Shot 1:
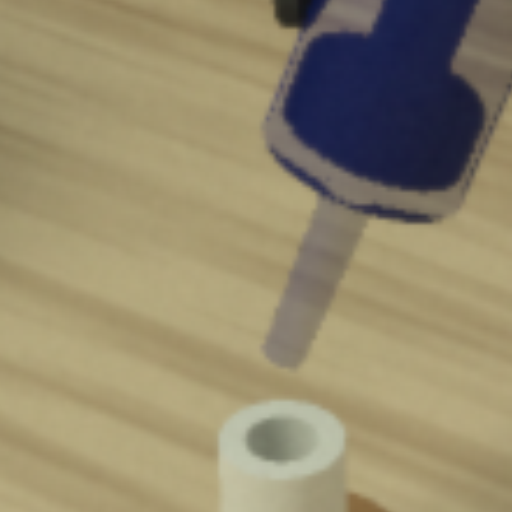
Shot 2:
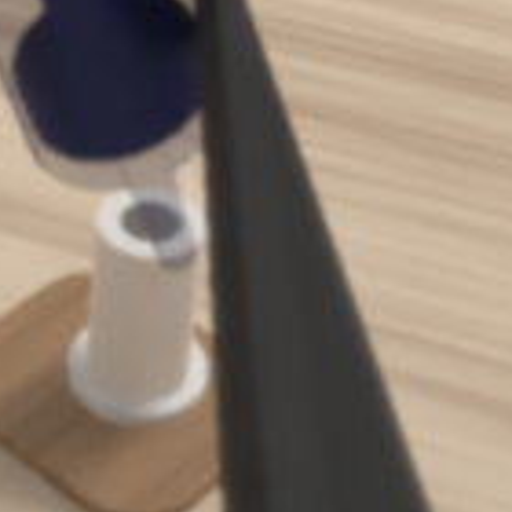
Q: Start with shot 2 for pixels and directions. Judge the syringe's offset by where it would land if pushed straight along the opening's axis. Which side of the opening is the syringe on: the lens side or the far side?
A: the lens side

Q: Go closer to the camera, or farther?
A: Farther.

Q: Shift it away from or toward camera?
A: Away

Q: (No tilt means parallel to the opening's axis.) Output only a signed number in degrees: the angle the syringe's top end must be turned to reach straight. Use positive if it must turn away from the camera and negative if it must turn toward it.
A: 14

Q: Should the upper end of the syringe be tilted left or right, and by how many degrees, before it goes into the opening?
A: Right, 17 degrees

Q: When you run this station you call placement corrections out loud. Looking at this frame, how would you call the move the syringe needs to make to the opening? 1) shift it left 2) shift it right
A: 1
